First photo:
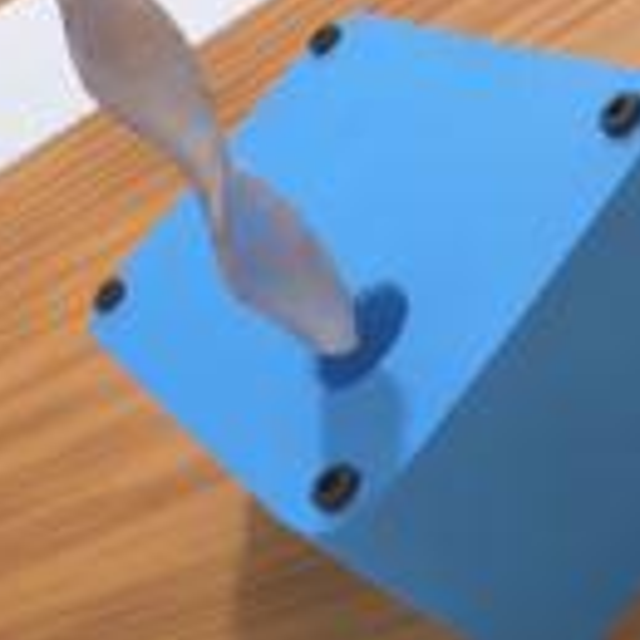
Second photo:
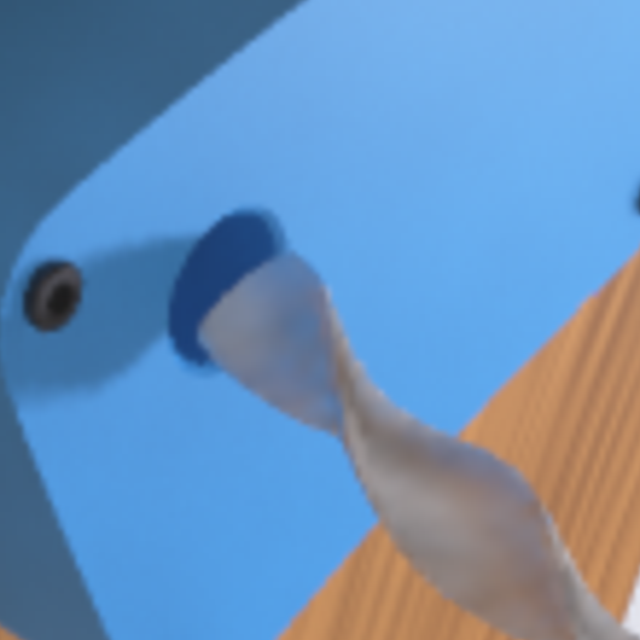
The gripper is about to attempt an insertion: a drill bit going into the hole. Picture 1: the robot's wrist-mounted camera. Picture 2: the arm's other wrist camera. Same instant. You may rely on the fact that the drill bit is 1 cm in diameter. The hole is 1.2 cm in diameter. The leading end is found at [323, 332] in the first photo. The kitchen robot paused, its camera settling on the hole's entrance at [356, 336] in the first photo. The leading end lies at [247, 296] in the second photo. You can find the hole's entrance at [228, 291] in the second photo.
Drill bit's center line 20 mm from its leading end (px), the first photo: [218, 185]
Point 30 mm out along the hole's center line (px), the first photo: [127, 147]
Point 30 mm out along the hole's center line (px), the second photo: [515, 434]
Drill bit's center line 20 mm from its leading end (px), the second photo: [407, 461]
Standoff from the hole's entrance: 3.5 mm
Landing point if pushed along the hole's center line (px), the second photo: [217, 281]
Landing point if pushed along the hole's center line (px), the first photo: [349, 351]

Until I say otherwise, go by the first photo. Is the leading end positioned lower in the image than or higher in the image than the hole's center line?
Lower

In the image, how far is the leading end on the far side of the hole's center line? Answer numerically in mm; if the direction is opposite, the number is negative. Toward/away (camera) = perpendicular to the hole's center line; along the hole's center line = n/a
-0.9

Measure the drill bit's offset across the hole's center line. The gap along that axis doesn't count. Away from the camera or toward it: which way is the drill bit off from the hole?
toward

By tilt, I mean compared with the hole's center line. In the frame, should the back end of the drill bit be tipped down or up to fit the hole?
down

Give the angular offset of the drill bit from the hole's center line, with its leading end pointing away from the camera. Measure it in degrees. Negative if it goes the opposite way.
10
